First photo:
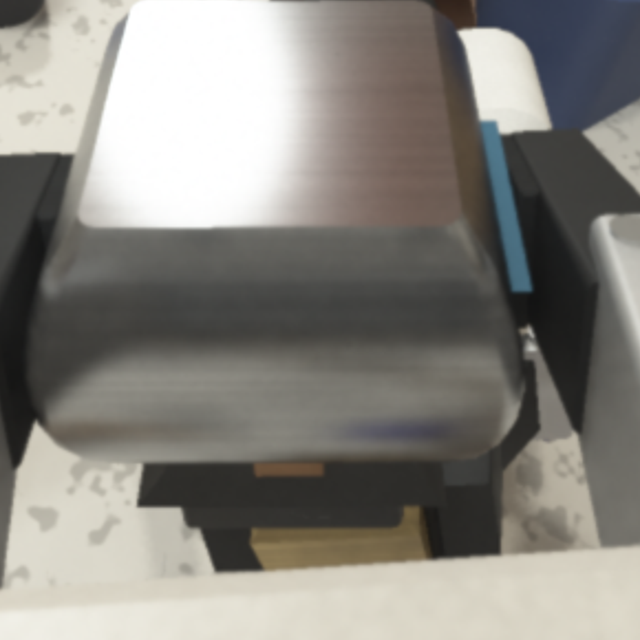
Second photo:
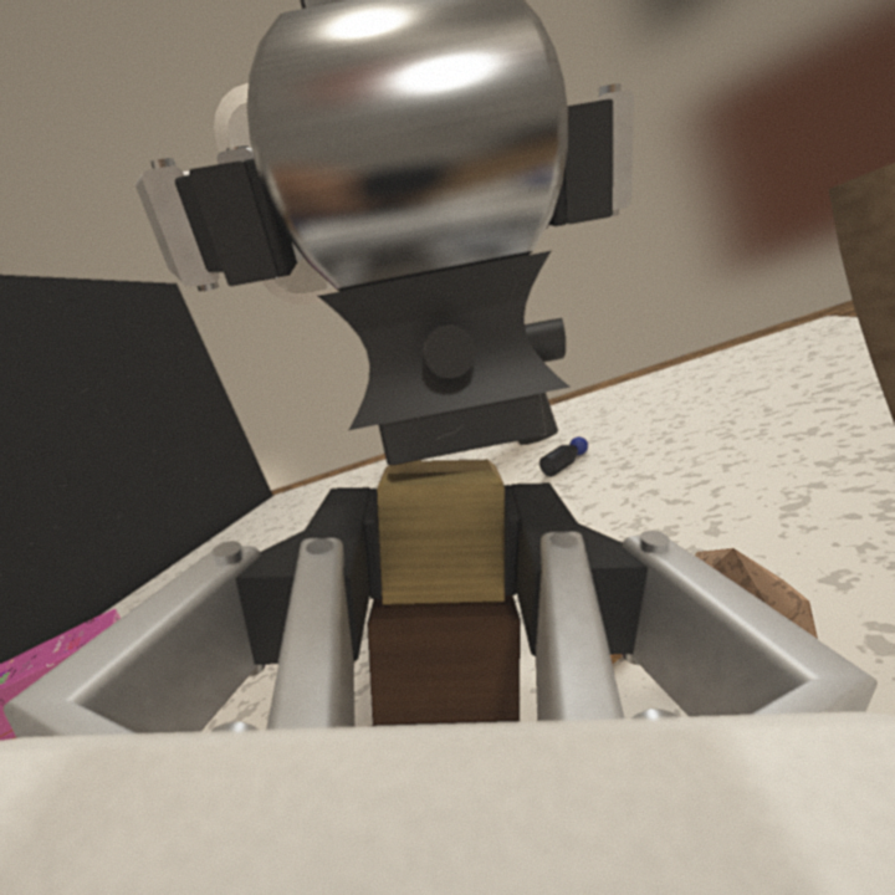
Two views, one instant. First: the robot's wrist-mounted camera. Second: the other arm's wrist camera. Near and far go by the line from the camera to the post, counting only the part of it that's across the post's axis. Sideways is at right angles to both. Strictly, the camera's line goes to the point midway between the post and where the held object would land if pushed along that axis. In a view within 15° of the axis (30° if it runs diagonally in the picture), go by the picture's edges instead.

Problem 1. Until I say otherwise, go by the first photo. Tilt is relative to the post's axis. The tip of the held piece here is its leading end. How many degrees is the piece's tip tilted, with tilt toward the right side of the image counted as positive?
-9°
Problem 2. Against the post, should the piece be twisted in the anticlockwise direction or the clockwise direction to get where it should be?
clockwise
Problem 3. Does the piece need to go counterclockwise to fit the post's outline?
No
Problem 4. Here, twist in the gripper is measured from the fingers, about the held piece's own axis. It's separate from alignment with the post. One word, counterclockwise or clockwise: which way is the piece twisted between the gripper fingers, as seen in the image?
clockwise
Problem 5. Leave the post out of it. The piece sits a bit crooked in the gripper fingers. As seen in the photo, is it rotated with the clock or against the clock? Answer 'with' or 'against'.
with
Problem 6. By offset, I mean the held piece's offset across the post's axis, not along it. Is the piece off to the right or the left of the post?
It's off to the left.
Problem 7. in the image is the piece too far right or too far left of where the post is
too far left
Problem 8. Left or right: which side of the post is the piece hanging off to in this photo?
left
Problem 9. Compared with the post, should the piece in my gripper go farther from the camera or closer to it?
It should go closer to the camera.
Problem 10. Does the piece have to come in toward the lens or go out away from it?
in
